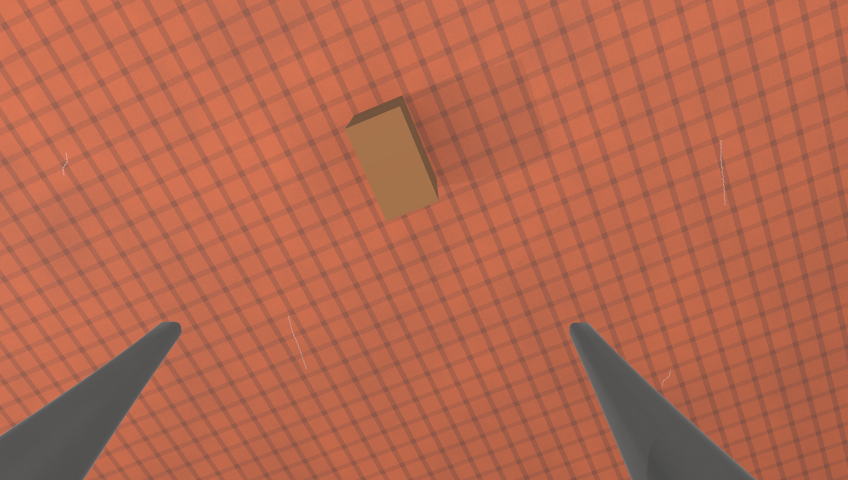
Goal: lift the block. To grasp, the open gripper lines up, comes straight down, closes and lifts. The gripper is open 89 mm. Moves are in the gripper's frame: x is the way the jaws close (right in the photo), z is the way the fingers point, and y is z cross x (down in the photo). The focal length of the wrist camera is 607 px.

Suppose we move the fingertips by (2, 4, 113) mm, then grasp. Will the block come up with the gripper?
No

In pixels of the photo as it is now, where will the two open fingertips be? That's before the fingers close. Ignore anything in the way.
(290, 204) and (508, 204)

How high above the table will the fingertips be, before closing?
18 mm

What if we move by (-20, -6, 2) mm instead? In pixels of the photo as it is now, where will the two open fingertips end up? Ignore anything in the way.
(92, 302) and (482, 303)

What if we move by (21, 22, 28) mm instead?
(300, 348) and (612, 349)

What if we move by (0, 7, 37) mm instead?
(231, 289) and (537, 289)

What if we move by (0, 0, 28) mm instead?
(220, 279) and (547, 279)
